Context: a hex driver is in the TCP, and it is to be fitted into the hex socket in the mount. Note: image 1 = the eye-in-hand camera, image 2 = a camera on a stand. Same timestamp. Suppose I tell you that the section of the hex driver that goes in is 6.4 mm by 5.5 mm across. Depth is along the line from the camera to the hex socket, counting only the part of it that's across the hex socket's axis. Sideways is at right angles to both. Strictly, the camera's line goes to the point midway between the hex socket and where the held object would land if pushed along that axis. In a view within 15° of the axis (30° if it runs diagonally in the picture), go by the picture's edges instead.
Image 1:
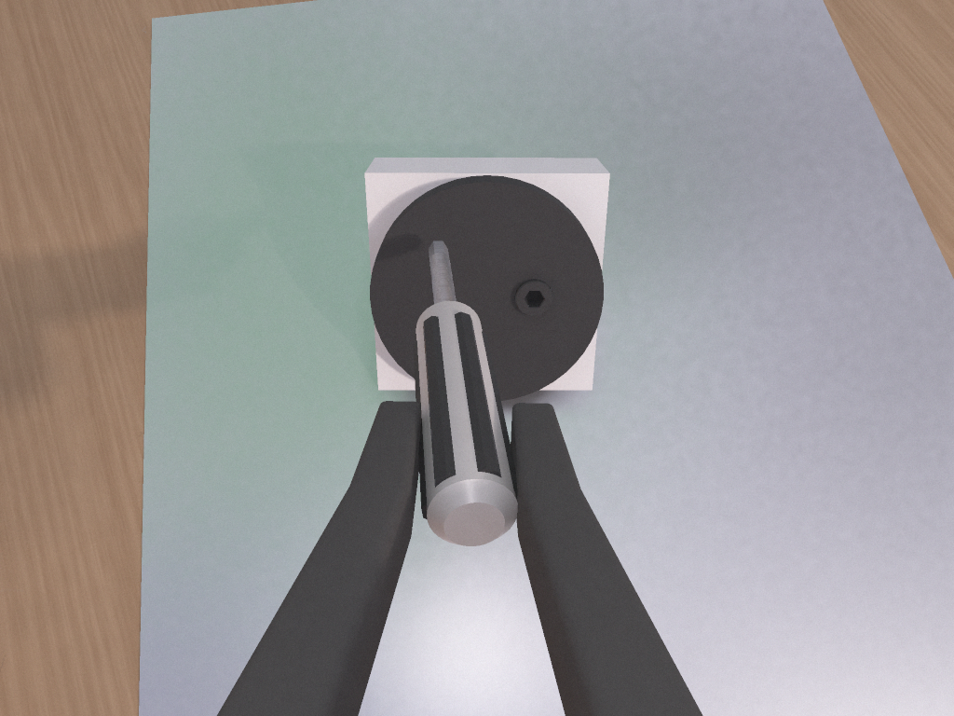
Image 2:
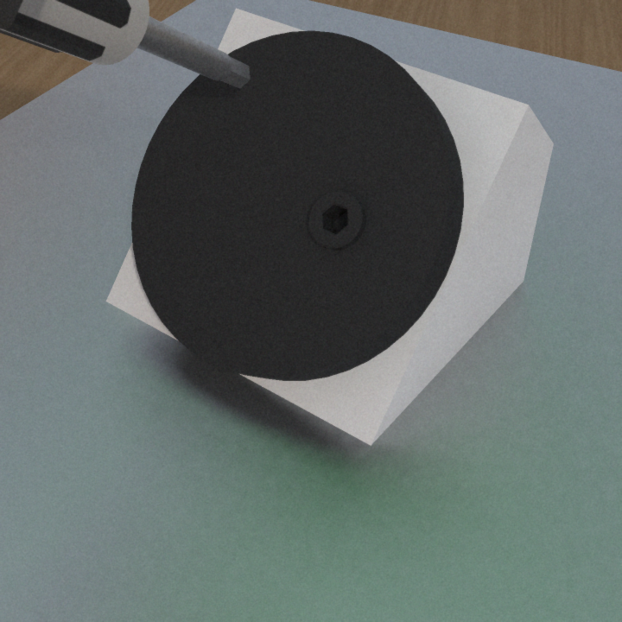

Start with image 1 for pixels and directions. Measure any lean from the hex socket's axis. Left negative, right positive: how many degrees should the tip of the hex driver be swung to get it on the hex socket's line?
5°
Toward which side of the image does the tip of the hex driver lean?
Left
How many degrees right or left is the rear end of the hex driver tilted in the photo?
5° right.
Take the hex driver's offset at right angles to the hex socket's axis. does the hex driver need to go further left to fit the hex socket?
no
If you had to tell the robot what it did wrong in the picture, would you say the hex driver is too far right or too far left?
I'd say it's too far left.
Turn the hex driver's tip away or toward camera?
away
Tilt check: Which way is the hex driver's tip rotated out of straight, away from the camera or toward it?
The tip is rotated 8° toward the camera.
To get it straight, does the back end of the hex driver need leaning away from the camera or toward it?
Toward the camera
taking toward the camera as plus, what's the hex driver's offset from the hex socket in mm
+23 mm
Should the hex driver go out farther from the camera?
Yes
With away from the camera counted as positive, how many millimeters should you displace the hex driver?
23 mm
